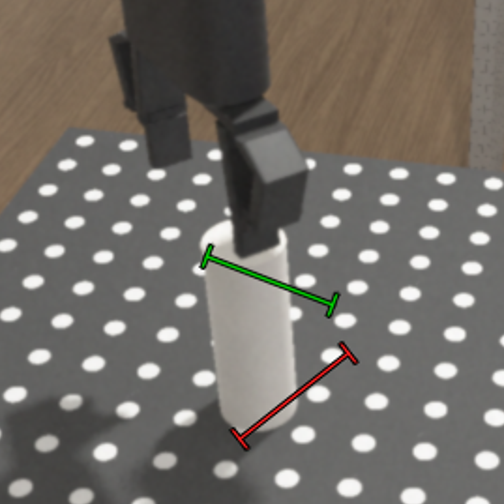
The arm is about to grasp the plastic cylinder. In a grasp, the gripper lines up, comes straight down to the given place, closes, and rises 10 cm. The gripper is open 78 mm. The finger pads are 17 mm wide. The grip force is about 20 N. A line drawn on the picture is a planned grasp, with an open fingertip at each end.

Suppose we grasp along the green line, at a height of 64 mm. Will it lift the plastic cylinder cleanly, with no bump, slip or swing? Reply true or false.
false
